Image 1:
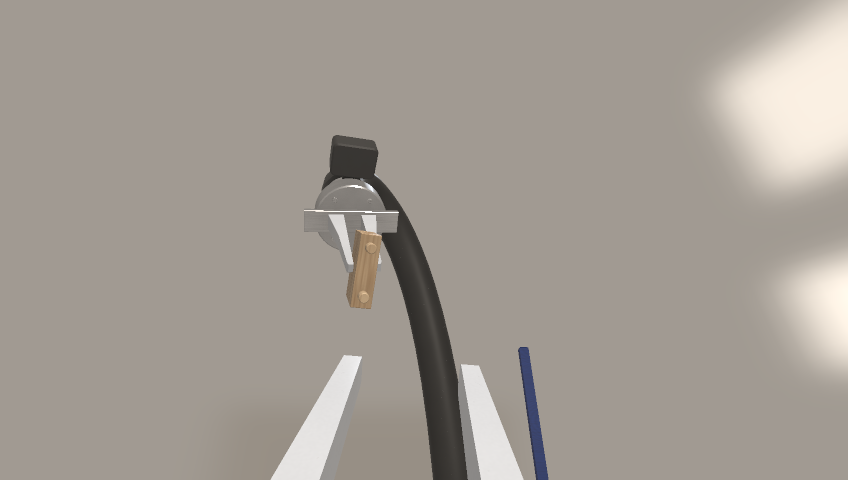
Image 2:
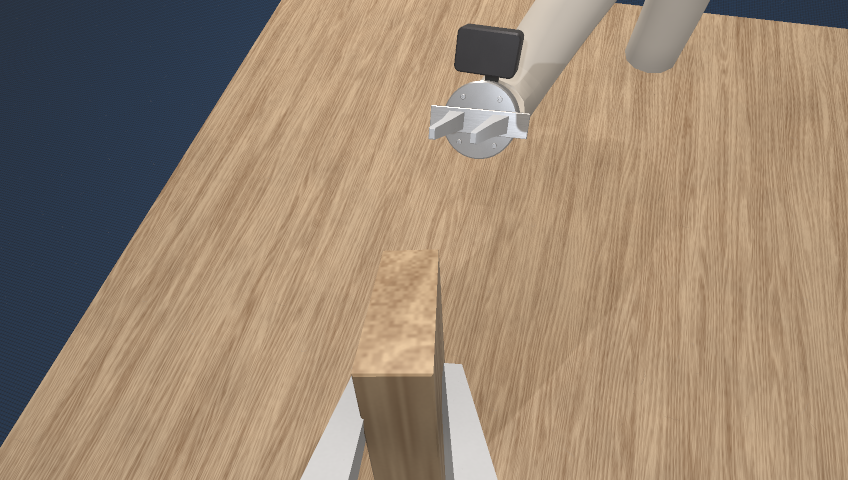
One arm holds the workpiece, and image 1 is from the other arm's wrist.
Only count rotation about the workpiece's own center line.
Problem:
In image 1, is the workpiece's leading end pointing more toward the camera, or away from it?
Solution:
Toward
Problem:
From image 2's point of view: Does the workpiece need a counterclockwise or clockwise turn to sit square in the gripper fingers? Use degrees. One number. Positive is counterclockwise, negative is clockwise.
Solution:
-8
